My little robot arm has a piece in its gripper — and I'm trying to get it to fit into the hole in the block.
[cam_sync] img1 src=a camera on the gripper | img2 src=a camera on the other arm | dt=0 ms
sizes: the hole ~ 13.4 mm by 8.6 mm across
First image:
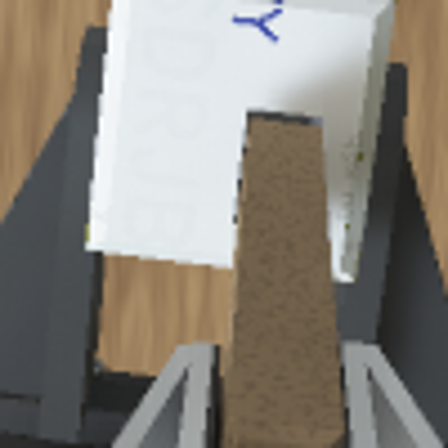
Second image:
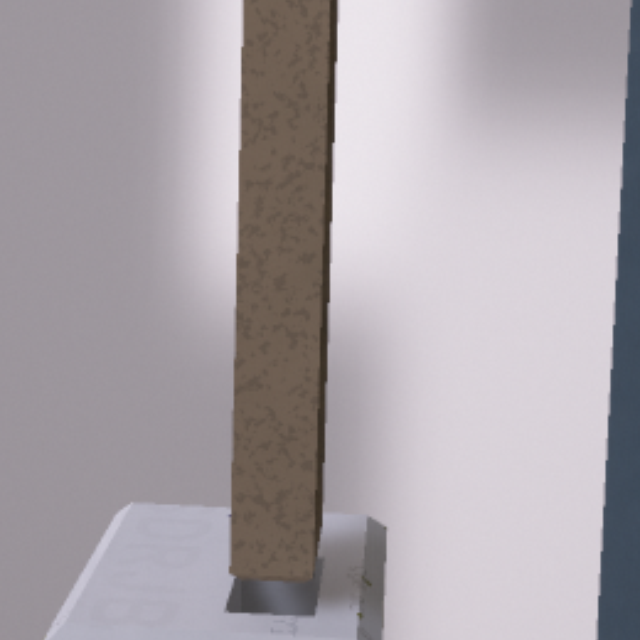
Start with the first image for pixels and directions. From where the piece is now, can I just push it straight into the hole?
Yes. It's lined up and straight, so slide it straight in.

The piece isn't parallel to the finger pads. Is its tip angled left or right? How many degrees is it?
Right, 0.3 deg

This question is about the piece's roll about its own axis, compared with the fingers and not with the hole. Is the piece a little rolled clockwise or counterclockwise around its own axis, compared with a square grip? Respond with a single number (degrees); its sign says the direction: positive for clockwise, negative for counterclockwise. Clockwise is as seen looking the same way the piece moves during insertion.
7.2
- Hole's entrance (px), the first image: (278, 171)
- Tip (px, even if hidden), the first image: (278, 176)
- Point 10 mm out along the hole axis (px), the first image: (278, 196)
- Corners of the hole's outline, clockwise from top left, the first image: (247, 108), (324, 117), (308, 232), (233, 223)
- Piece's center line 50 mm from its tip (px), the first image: (275, 342)
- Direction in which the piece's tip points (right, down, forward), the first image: [0.00, -0.23, 0.97]
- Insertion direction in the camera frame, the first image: [0.00, -0.22, 0.97]
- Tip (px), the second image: (277, 556)
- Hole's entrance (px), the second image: (276, 583)
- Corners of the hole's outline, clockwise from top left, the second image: (242, 552), (324, 557), (315, 617), (224, 612)
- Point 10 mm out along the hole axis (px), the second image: (279, 485)
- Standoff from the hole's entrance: 2.7 mm
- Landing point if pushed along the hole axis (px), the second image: (277, 582)
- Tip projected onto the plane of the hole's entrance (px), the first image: (278, 169)
